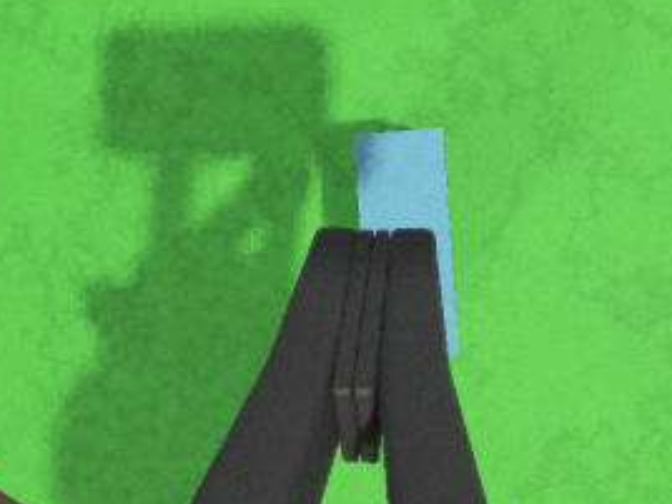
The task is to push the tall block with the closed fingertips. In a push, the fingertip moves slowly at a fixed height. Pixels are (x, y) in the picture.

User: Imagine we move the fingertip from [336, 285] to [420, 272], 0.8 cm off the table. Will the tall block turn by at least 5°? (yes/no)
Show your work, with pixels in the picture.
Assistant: In the picture, it goes mostly right.
The center of mass is at [415, 228]. Projected to the push's height, it's at [420, 217].
The push's line passes below the center of mass.
Pushing right, below the center of mass, turns it counterclockwise.
Answer: yes
